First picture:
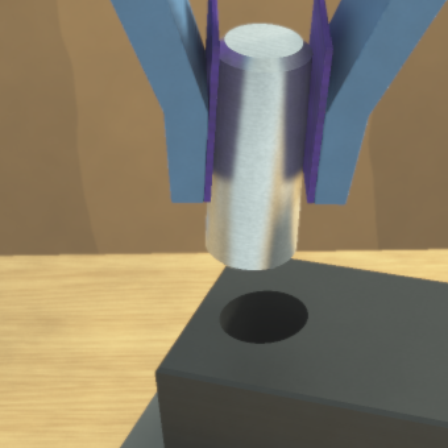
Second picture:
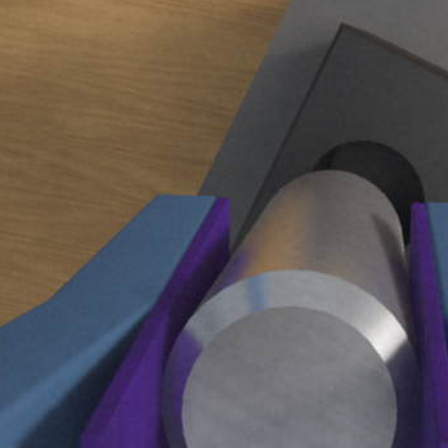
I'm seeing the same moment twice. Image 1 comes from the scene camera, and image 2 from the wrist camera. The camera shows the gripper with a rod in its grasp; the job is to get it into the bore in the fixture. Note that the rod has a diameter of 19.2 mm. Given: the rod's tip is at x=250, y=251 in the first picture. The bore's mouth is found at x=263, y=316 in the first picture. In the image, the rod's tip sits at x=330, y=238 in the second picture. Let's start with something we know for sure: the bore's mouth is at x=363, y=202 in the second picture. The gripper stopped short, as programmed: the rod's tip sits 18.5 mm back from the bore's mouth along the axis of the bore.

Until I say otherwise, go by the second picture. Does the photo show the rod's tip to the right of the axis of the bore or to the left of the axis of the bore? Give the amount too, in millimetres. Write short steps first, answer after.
Tip at x=330, y=238, bore at x=363, y=202
Gap along the axis ≈ 18.5 mm
Pushed straight in, it lands at x=351, y=212
Its miss has a component of 11.8 px to the left
Scale that way ≈ 6.26 px/mm
Offset = 11.8 / 6.26 = 1.9 mm
Answer: 1.9 mm left
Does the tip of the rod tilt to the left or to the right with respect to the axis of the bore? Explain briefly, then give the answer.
Tip at x=330, y=238
30 mm back along its center line: x=312, y=316
If it were straight, that would be at x=275, y=307
The difference has a component of 36.2 px to the right
At about 10.24 px/mm, that's 36.2 / 10.24 = 3.5 mm
Its back end leans asin(3.5 / 30) = 7° that way, so its tip points to the left
Answer: Left
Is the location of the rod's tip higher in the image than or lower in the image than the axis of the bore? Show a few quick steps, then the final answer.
Tip at x=330, y=238, bore at x=363, y=202
Gap along the axis ≈ 18.5 mm
Pushed straight in, it lands at x=351, y=212
Its miss has a component of 11.0 px toward the bottom of the picture
Scale that way ≈ 6.33 px/mm
Offset = 11.0 / 6.33 = 1.7 mm
Answer: Lower
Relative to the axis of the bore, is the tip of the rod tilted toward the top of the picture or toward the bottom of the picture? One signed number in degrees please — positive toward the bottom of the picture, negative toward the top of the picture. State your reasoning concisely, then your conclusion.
Tip at x=330, y=238
30 mm back along its center line: x=312, y=316
If it were straight, that would be at x=275, y=307
The difference has a component of 8.4 px toward the bottom of the picture
At about 10.46 px/mm, that's 8.4 / 10.46 = 0.8 mm
Its back end leans asin(0.8 / 30) = 2° that way, so its tip points toward the top of the picture
Answer: -2
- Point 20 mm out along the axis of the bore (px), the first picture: x=257, y=240
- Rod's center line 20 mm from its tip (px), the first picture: x=255, y=170
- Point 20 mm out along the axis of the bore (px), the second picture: x=342, y=228
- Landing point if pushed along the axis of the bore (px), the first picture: x=256, y=322
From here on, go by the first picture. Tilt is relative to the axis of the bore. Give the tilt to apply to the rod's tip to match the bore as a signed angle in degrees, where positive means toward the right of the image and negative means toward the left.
+7°
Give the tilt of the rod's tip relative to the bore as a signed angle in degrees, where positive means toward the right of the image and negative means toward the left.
-7°
